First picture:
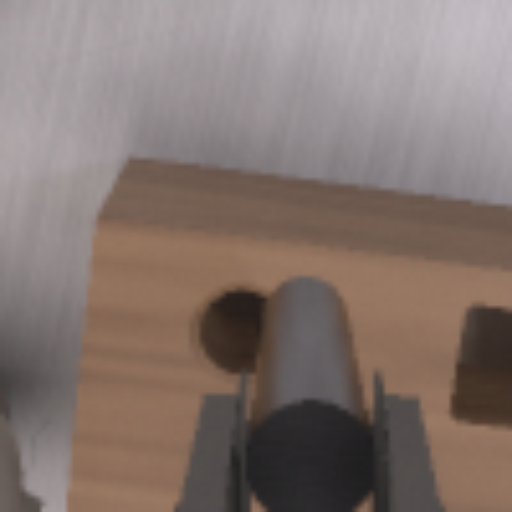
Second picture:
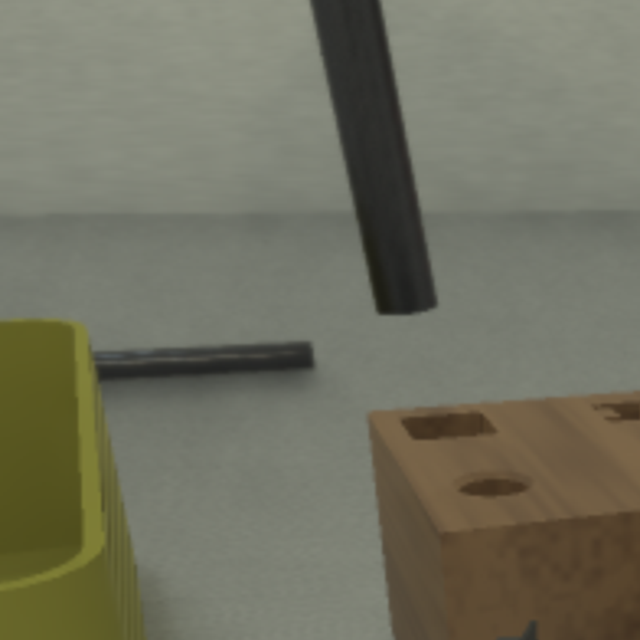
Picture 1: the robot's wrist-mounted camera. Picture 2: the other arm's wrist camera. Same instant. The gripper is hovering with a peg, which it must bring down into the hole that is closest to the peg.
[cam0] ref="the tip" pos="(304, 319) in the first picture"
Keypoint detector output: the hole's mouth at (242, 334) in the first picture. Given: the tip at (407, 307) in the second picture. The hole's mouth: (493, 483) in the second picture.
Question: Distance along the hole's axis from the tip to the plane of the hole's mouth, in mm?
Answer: 29.0 mm

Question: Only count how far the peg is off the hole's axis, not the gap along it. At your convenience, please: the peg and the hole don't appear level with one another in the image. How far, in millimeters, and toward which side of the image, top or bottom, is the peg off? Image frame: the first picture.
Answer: Toward the top, 9.7 mm

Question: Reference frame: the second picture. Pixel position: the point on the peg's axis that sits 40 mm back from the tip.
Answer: (352, 37)

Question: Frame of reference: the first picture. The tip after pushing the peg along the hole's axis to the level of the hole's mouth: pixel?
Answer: (305, 265)

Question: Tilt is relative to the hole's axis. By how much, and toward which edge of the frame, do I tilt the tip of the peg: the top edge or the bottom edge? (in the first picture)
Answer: 6° toward the top edge

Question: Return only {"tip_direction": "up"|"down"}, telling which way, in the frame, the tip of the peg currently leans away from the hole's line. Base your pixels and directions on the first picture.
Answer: {"tip_direction": "down"}

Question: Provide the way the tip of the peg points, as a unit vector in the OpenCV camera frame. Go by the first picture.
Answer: [0.01, -0.22, 0.98]

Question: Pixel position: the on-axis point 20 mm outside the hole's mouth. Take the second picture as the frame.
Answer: (485, 368)

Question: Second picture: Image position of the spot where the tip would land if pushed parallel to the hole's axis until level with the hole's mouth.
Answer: (423, 476)

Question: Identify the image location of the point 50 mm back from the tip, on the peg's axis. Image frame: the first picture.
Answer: (308, 396)

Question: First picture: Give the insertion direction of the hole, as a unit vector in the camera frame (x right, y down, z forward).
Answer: [0.01, -0.32, 0.95]

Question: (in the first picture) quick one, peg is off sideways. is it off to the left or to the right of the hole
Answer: to the right

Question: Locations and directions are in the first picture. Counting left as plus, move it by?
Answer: 8.5 mm

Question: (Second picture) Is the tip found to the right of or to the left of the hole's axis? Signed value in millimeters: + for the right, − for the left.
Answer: -11.8

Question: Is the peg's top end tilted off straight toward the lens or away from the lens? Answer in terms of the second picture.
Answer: Toward the lens, 2 degrees.

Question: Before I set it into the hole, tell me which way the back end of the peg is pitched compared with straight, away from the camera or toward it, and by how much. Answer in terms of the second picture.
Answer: Toward the camera by 2°
